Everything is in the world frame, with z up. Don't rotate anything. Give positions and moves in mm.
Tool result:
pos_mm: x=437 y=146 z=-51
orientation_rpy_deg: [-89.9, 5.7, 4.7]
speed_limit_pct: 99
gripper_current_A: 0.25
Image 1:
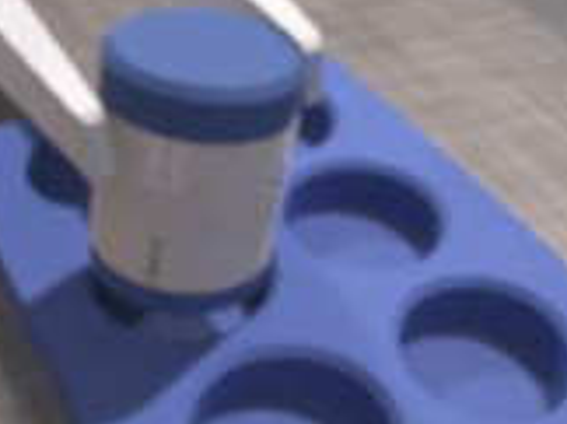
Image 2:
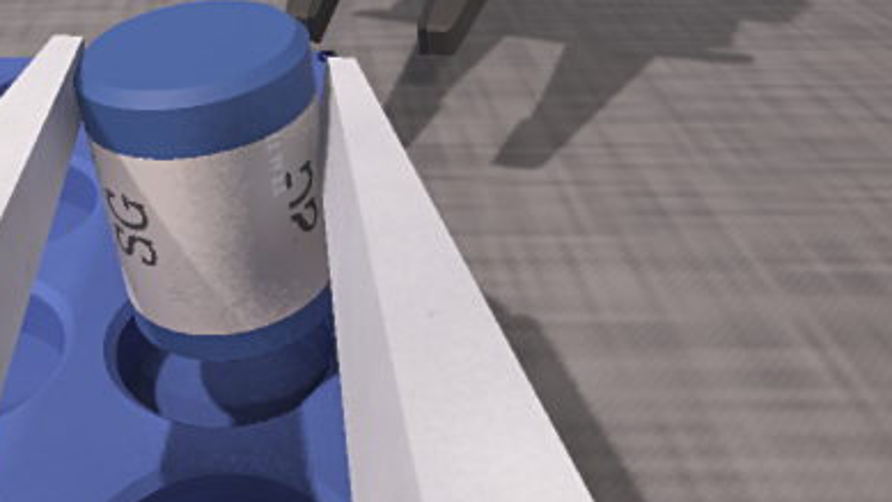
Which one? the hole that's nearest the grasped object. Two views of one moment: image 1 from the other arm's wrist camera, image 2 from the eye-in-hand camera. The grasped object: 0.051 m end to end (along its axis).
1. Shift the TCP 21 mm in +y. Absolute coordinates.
x=437 y=167 z=-51
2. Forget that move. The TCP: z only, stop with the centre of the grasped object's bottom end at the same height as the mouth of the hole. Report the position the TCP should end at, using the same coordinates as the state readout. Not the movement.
x=437 y=146 z=-57
